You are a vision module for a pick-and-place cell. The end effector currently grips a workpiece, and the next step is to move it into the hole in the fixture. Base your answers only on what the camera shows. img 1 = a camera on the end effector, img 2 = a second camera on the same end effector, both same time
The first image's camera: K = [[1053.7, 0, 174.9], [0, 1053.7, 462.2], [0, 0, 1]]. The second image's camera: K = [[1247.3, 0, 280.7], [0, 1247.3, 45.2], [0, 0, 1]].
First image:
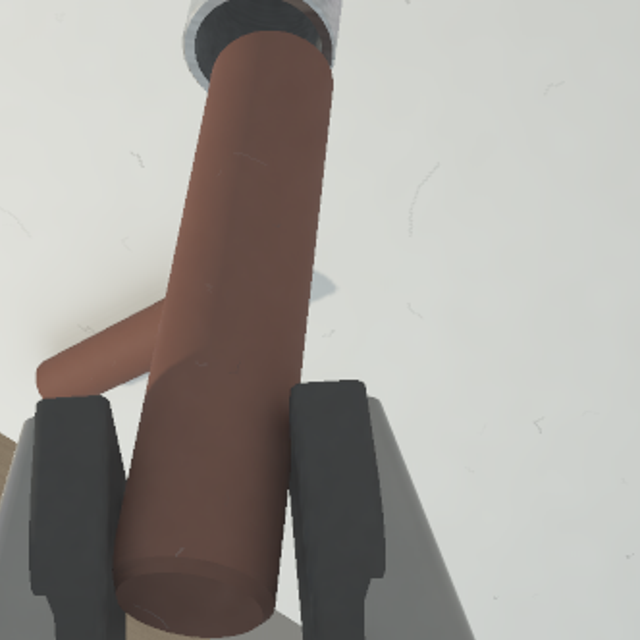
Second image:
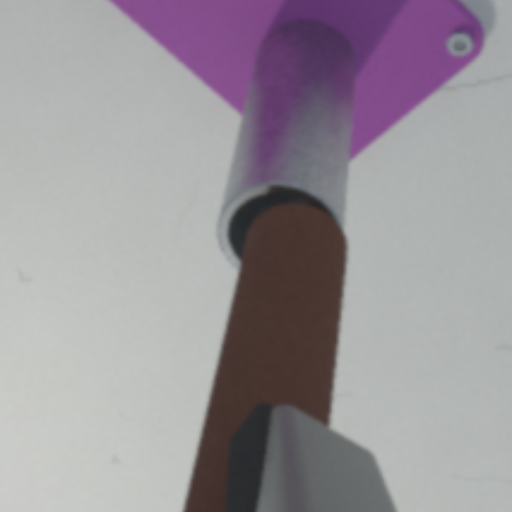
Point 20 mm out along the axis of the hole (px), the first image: [239, 156]
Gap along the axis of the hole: 2.5 mm
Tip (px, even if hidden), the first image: [272, 79]
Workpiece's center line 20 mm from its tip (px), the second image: [284, 320]
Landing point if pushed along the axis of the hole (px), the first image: [274, 67]
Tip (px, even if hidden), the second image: [297, 242]

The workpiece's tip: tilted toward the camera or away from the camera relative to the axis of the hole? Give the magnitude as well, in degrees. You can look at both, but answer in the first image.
2° away

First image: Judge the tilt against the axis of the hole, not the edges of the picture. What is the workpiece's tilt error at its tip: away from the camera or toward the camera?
The tip is off by 2° away from the camera.
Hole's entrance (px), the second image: [279, 236]
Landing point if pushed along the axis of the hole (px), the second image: [298, 233]

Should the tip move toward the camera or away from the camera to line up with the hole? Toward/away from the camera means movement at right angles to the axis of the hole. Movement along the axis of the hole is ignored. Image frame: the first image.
Toward

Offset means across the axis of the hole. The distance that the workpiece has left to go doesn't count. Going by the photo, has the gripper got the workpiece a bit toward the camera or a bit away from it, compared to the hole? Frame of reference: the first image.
A bit away from the camera, 1.9 mm.
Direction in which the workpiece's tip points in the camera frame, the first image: [0.15, -0.84, 0.53]
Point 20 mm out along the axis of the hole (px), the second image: [267, 314]
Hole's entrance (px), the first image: [257, 52]

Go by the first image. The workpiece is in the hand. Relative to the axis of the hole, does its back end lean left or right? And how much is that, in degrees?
0°
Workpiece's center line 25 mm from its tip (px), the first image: [251, 209]
